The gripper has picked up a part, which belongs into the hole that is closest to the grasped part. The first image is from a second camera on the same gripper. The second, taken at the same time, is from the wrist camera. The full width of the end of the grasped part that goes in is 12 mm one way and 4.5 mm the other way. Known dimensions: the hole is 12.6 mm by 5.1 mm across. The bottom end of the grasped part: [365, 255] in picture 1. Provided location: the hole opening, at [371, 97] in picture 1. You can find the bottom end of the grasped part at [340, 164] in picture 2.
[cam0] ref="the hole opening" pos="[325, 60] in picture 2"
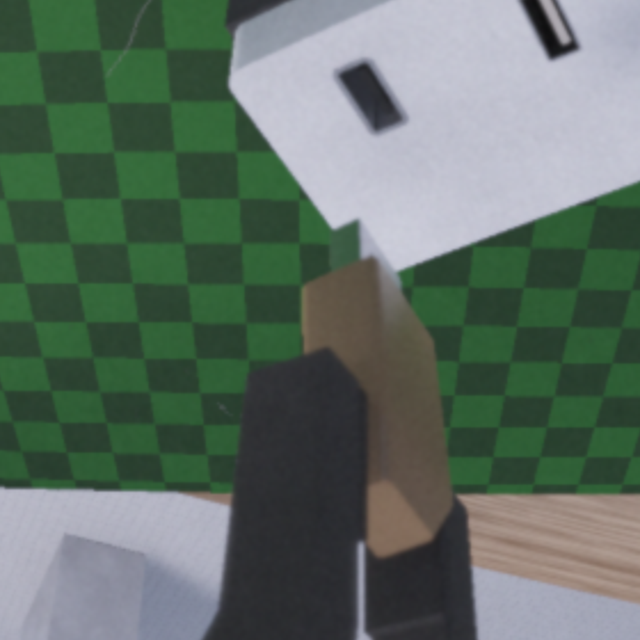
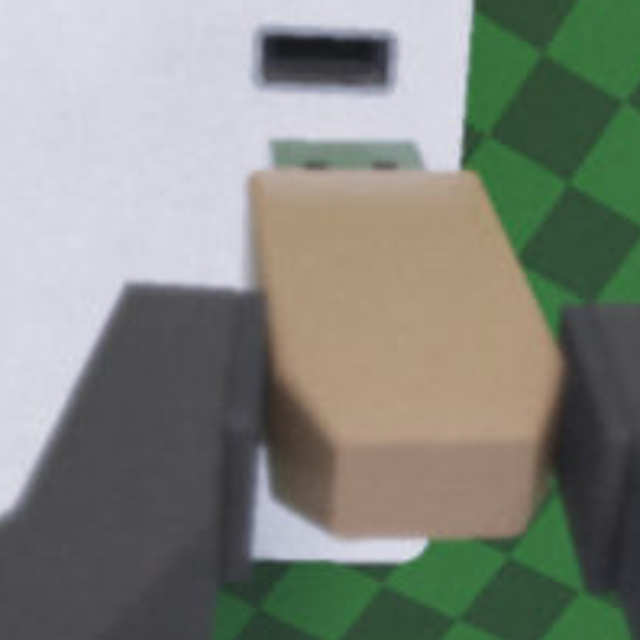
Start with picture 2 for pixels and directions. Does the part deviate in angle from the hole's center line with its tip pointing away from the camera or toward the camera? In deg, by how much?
toward, 4.8°

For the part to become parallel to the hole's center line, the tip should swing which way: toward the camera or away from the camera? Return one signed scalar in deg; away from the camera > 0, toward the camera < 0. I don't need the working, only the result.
4.8

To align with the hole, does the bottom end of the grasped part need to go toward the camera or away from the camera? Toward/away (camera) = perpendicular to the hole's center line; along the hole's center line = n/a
away

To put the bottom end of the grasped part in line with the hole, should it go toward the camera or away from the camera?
away

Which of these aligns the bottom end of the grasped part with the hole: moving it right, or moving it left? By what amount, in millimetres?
left, 0.2 mm

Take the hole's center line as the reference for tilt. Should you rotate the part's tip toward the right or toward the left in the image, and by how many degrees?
Toward the right, 3.7°

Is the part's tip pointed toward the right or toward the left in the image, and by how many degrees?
Toward the left, 3.7°

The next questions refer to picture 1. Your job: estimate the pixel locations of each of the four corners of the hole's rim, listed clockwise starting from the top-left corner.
[336, 73], [367, 60], [404, 120], [375, 132]

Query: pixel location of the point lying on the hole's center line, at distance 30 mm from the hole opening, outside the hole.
[374, 228]

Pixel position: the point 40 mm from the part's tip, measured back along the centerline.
[381, 482]

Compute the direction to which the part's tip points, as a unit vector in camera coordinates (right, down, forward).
[-0.04, -0.68, 0.73]

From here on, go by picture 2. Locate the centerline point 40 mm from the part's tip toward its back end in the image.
[418, 440]

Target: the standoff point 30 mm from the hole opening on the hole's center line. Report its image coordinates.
[337, 162]

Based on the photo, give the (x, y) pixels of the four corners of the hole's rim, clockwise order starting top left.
[262, 32], [390, 38], [387, 87], [259, 82]

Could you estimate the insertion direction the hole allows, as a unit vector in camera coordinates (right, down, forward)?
[-0.04, -0.20, 0.98]

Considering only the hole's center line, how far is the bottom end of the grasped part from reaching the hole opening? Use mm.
34.5 mm

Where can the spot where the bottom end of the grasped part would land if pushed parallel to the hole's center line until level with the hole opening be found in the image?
[325, 46]

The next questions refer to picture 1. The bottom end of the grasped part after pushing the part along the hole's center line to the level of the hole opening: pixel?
[362, 100]

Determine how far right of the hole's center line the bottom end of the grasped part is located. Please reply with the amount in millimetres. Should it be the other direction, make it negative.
-1.3
